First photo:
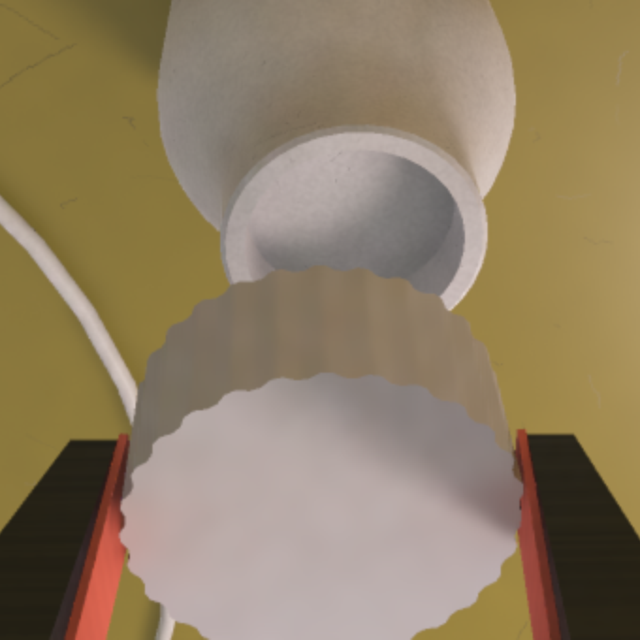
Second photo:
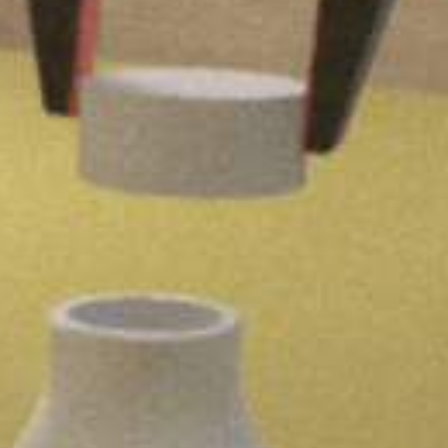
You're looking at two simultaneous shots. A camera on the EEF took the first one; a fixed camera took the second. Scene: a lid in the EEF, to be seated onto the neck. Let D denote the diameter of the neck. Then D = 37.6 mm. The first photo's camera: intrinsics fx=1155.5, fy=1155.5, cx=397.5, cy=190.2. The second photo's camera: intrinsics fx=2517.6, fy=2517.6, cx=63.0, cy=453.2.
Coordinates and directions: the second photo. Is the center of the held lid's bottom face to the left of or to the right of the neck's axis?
Right
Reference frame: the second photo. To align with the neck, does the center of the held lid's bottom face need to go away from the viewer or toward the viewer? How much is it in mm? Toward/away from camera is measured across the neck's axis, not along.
Toward, 5.2 mm
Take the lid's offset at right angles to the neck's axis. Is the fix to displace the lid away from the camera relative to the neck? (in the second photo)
No
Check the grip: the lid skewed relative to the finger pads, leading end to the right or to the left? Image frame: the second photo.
Right
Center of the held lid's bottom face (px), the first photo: (319, 412)
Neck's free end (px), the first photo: (355, 246)
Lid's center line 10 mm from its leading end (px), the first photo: (322, 471)
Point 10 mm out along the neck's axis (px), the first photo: (360, 288)
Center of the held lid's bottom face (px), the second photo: (190, 178)
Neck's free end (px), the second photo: (145, 314)
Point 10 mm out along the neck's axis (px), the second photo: (147, 263)
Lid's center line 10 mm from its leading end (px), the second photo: (193, 127)
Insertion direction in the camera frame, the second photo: [-0.02, 0.96, 0.28]
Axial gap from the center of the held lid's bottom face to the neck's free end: 25.9 mm
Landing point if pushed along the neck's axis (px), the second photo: (185, 309)
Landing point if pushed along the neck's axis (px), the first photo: (312, 289)
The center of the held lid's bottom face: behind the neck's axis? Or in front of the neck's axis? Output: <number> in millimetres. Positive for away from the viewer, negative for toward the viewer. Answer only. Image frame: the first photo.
6.6
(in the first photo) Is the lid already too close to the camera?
No
